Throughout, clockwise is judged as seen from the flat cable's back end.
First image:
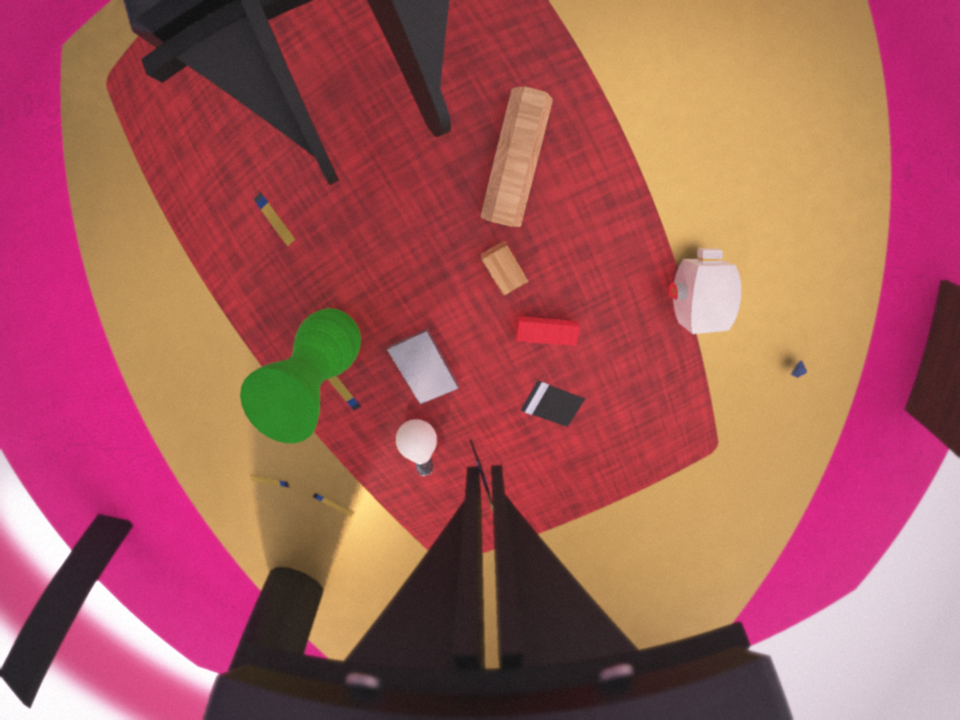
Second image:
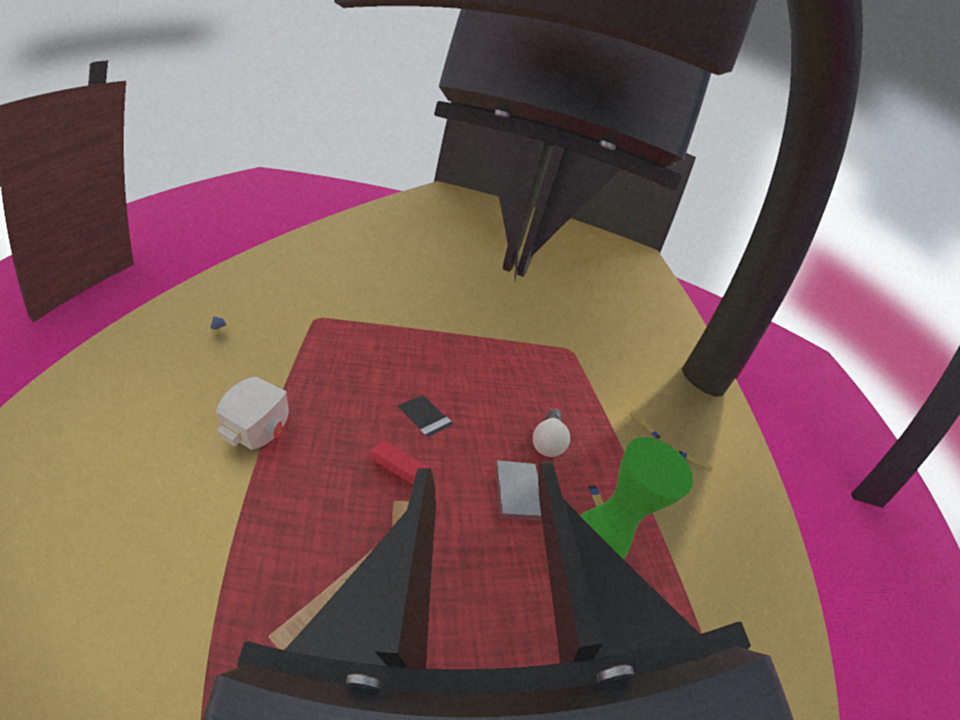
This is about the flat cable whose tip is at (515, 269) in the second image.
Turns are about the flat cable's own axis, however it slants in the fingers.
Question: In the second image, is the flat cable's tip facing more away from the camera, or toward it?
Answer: Toward
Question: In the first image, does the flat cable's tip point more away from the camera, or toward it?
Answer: Toward
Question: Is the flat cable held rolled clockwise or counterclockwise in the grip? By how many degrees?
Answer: 15° clockwise
